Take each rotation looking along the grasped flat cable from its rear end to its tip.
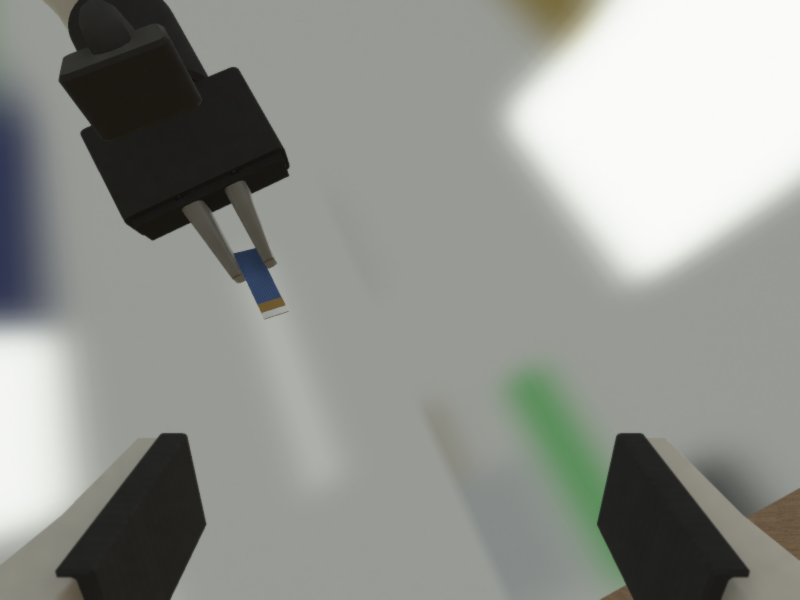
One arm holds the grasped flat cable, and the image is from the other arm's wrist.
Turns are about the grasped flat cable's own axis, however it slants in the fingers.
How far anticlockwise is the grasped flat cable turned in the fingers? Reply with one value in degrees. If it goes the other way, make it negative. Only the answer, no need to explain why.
20

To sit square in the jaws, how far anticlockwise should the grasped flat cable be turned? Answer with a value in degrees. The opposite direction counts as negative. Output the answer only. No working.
-20
